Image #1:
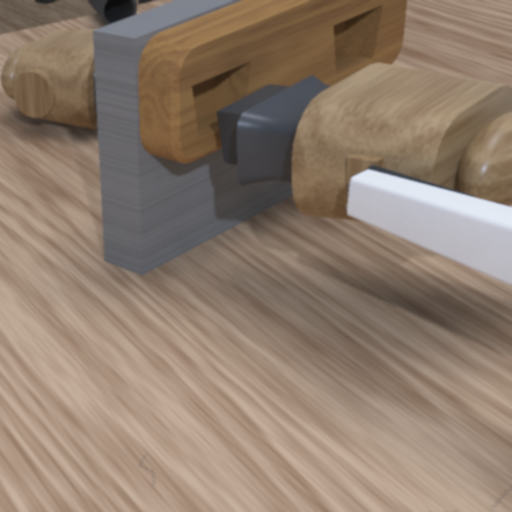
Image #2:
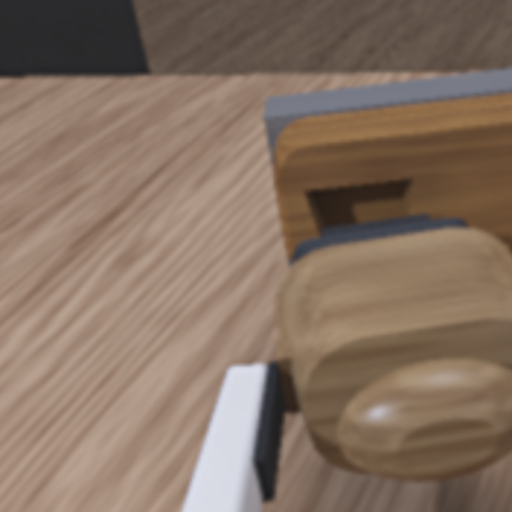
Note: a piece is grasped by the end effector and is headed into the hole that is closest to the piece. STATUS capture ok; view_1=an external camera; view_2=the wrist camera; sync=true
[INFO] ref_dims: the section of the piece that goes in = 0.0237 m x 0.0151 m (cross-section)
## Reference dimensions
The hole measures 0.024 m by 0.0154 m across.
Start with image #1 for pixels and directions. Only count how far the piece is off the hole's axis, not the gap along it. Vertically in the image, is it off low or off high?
Low
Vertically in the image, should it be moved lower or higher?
Higher
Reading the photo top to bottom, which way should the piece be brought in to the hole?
Toward the top
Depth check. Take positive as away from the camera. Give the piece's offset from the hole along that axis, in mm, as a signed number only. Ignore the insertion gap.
+5.0
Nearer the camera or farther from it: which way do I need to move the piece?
Nearer the camera.
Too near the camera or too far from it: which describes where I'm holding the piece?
Too far from it.
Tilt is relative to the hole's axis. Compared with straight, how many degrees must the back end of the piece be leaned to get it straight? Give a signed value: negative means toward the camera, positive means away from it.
-3°
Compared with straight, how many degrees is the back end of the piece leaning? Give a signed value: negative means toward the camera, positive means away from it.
+3°
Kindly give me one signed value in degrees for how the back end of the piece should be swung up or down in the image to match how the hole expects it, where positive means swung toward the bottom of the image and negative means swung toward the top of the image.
+4°
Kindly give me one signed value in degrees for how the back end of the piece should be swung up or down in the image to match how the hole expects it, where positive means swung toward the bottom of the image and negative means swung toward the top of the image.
+4°
